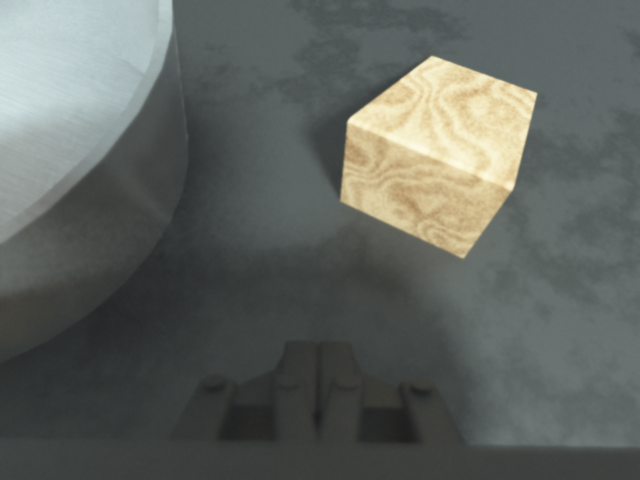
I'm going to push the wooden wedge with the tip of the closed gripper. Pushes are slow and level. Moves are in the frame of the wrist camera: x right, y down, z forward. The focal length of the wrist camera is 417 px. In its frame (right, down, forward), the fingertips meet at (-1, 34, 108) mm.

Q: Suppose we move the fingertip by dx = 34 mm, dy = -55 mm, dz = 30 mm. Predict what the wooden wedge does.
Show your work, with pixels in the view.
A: The push goes from (317, 371) to (423, 176).
In the view, it goes mostly up.
The center of mass is at (442, 143).
The push's line passes through the center of mass.
Pushing up, through the center of mass, slides it with almost no turn.
Answer: It slides along with almost no turn.

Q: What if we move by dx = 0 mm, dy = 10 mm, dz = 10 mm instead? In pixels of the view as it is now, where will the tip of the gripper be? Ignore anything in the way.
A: (318, 397)

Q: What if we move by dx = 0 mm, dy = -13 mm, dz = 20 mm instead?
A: (318, 310)

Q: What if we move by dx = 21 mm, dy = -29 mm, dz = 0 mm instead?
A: (398, 260)

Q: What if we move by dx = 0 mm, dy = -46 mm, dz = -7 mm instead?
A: (317, 192)

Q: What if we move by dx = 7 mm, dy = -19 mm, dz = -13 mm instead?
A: (347, 306)

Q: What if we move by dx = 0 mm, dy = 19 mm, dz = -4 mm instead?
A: (317, 453)
